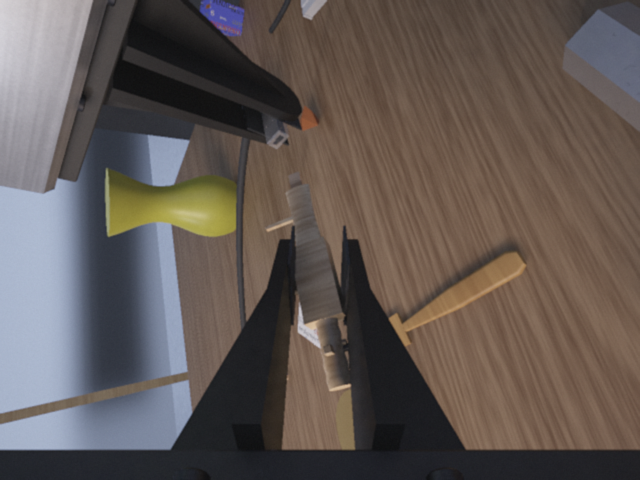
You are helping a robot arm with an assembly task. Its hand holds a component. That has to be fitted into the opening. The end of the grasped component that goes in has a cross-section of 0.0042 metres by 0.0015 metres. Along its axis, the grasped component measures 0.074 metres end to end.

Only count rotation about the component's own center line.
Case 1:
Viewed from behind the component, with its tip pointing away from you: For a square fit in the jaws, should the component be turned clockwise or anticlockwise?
clockwise

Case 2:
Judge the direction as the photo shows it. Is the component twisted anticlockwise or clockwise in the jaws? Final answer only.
anticlockwise

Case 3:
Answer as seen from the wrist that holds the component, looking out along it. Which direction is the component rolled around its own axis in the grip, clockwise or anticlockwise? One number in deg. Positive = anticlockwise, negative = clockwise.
20

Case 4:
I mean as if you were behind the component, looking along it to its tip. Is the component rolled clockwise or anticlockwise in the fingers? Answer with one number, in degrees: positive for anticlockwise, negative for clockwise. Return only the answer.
20
